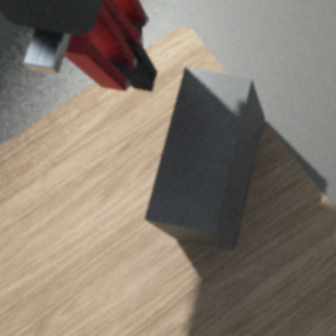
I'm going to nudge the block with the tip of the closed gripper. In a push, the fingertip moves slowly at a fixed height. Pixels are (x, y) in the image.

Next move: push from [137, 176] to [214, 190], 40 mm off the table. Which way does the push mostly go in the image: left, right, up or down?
right

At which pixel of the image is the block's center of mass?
[211, 163]

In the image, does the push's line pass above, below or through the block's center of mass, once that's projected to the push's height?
Below it

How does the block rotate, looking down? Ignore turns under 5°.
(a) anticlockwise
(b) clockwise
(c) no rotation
a
